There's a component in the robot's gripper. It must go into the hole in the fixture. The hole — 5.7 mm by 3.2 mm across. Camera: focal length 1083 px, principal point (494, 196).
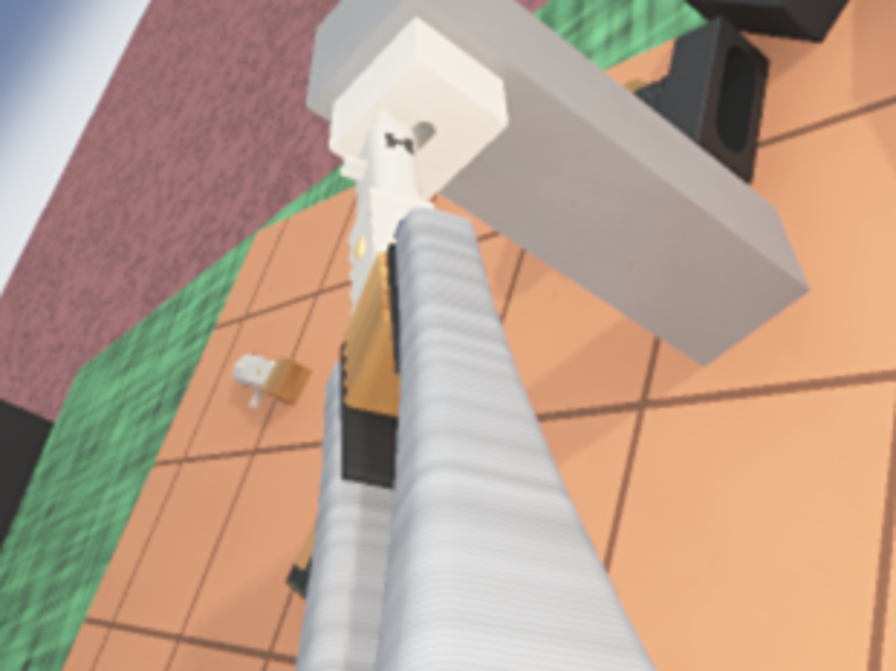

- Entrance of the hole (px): (418, 136)
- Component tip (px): (381, 123)
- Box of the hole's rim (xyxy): [400, 121, 435, 152]
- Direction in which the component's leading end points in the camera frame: [-0.13, -0.53, 0.84]
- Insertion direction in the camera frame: [-0.06, -0.62, 0.79]
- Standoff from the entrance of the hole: 1.4 mm
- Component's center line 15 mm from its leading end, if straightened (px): (379, 192)
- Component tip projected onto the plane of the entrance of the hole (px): (382, 117)
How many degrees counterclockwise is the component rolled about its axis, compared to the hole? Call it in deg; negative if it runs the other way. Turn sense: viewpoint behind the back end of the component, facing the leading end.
19.5
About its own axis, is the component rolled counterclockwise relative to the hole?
Yes
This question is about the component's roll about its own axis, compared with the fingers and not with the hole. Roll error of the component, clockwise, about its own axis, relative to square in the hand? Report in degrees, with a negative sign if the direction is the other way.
-2.3
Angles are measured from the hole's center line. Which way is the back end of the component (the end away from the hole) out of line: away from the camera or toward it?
Toward it
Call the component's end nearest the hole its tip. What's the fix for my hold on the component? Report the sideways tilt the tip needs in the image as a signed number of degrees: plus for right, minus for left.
3.7°
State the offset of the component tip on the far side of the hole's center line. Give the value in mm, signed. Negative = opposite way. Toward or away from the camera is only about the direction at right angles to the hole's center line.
-3.0
